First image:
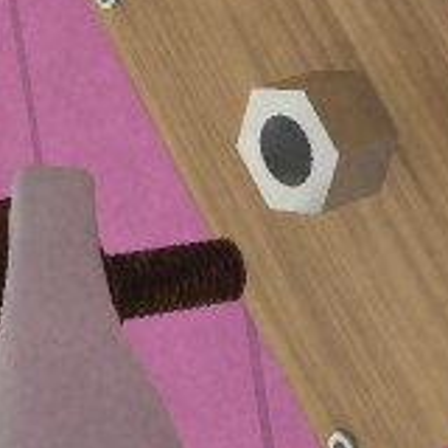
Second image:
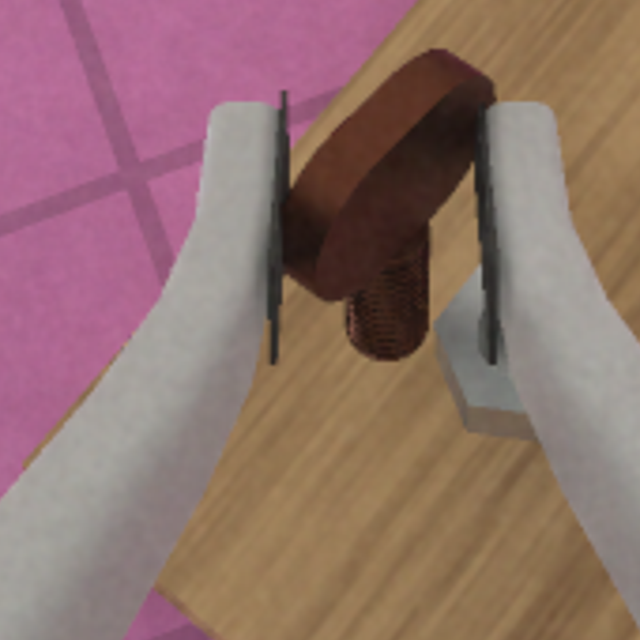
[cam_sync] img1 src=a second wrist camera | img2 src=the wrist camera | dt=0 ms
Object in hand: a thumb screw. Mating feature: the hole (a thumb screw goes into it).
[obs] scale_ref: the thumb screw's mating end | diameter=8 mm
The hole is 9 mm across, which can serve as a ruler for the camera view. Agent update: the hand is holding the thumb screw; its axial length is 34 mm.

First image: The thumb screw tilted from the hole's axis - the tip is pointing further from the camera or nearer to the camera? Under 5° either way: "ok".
nearer
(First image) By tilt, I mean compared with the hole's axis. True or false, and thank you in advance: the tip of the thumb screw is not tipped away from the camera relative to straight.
True
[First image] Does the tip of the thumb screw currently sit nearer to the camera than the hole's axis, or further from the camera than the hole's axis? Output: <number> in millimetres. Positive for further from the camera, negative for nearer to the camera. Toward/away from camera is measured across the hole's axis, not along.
7.1
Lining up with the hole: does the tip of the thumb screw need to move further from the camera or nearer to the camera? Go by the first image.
nearer
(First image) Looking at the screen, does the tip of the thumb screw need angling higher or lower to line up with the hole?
Higher
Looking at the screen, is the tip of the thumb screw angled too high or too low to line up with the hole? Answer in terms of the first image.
Too low
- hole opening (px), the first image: [285, 150]
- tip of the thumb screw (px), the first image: [230, 269]
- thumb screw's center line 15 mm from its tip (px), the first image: [119, 287]
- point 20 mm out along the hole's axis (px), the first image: [160, 193]
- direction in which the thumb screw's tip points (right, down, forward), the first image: [0.92, -0.09, 0.39]
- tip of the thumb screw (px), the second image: [386, 326]
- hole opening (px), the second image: [522, 334]
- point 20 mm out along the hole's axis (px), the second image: [528, 270]
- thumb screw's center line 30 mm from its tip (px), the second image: [386, 140]
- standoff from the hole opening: 8.6 mm
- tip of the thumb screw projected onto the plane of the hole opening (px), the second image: [388, 352]
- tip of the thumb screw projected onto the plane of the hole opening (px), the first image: [281, 249]
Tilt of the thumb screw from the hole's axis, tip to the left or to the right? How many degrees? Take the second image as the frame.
left, 1°
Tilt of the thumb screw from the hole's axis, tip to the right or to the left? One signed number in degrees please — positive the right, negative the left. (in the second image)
-1
